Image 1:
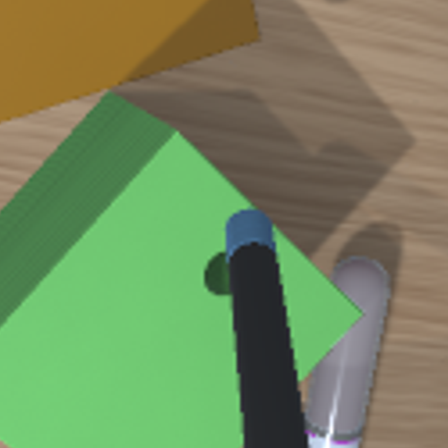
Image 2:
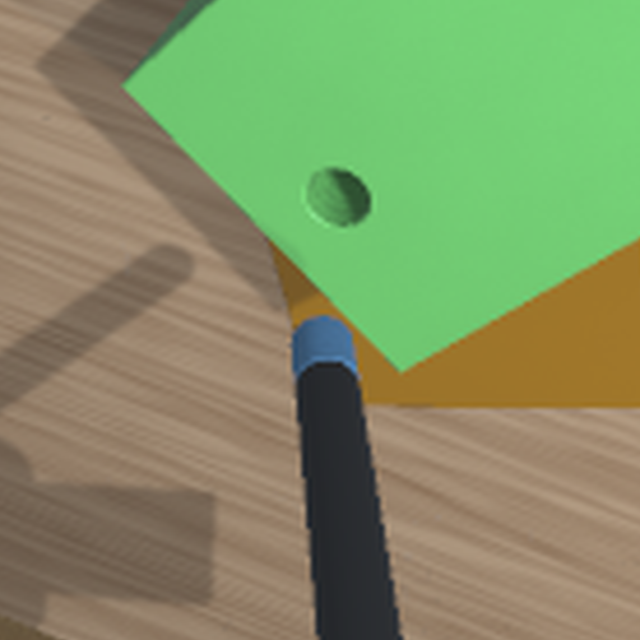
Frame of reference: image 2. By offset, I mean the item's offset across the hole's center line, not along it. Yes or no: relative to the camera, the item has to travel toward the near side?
Yes
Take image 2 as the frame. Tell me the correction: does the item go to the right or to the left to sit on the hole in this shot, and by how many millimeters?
To the left, 7.4 millimeters
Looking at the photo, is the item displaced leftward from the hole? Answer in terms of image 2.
No
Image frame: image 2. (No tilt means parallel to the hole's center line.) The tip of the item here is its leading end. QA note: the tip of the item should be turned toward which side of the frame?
Right
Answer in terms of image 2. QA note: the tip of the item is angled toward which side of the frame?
Left
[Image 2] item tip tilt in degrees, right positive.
-14.3
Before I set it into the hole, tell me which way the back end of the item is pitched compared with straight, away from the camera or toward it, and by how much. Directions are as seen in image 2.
Toward the camera by 17.6°
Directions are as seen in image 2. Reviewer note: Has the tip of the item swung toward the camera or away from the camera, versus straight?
The tip has swung 17.6° away from the camera.
